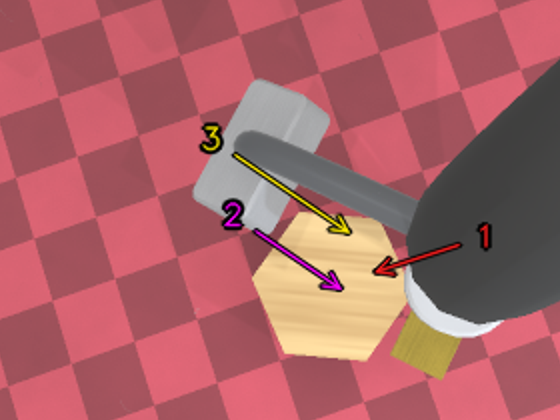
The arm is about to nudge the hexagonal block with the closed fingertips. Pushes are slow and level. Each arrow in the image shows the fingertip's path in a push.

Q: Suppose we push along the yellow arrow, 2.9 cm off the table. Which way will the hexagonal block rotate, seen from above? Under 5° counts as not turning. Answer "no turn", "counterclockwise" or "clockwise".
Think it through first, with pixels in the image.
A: The push goes from (234, 154) to (347, 231).
In the image, it goes mostly right.
The center of mass is at (334, 286).
The push's line passes above the center of mass.
Pushing right, above the center of mass, turns it clockwise.
Answer: clockwise
